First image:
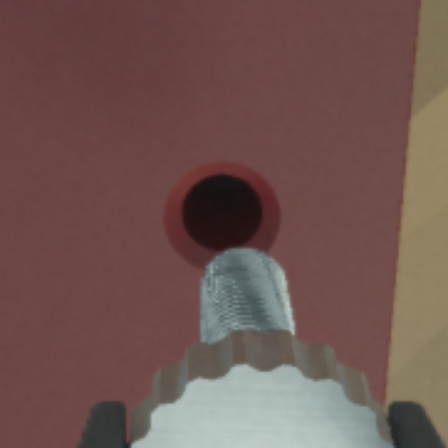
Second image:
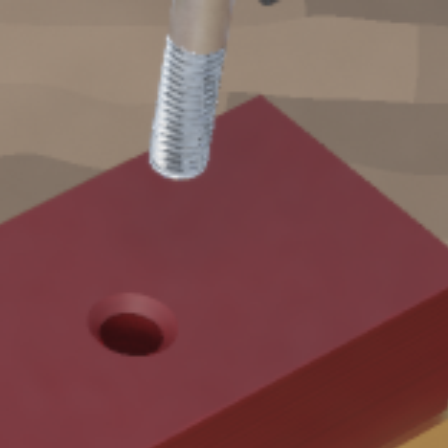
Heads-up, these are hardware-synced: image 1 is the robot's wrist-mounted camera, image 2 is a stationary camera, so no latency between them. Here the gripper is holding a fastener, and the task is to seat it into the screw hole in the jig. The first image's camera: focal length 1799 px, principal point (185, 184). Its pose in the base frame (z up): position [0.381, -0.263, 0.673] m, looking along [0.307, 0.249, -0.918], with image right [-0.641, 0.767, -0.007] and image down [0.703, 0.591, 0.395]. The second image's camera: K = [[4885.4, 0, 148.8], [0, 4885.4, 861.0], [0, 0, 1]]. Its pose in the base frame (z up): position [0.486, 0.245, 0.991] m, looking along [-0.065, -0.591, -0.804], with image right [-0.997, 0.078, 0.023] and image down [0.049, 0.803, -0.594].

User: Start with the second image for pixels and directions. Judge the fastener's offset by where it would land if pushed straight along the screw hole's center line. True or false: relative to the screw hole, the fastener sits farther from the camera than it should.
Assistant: True
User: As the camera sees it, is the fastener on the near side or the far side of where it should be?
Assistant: the far side
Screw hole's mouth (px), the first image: (222, 217)
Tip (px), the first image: (242, 286)
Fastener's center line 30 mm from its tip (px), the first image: (254, 416)
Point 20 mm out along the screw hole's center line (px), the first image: (226, 278)
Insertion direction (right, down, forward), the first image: [0.00, -0.28, 0.96]
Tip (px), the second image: (177, 161)
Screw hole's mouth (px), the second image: (132, 324)
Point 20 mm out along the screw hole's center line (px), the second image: (150, 214)
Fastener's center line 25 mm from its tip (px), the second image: (201, 13)
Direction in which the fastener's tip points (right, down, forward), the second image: [-0.12, 0.66, 0.75]
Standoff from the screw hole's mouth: 29.0 mm
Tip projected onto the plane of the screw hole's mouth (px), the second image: (151, 322)
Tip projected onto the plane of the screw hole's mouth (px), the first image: (234, 197)
